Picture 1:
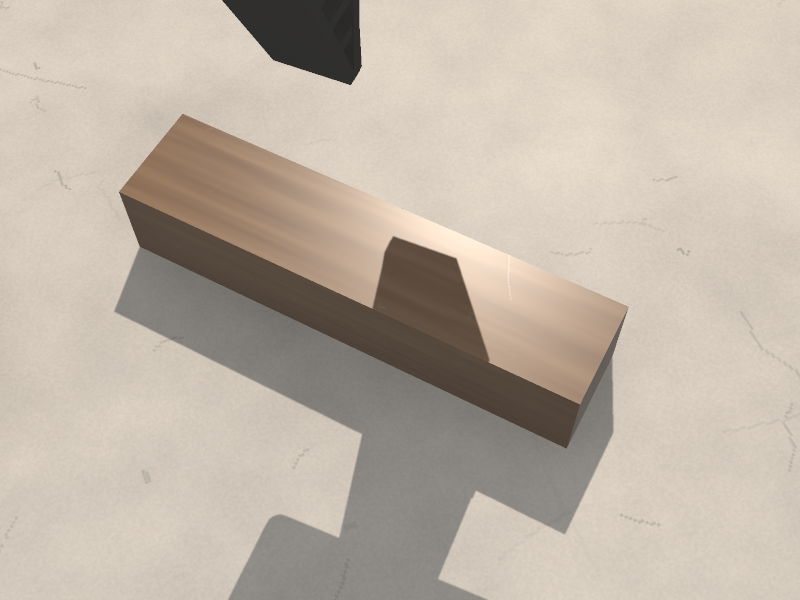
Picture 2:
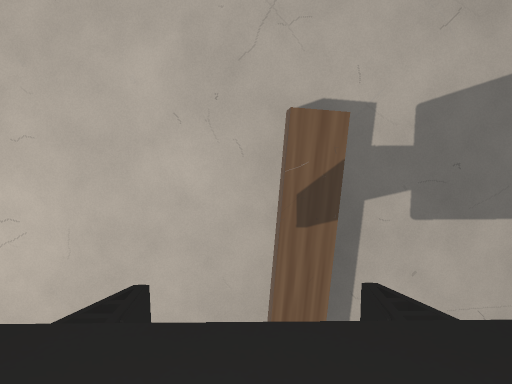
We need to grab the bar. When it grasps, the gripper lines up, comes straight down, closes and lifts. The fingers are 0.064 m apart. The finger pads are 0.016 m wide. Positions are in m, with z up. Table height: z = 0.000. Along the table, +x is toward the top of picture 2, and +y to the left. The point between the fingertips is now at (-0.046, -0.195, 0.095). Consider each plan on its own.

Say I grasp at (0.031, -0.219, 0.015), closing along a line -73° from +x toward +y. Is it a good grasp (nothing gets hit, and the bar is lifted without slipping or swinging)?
No.

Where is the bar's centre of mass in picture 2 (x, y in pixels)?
(304, 230)

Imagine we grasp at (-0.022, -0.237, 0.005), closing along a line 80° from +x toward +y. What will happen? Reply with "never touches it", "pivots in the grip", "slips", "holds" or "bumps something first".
holds
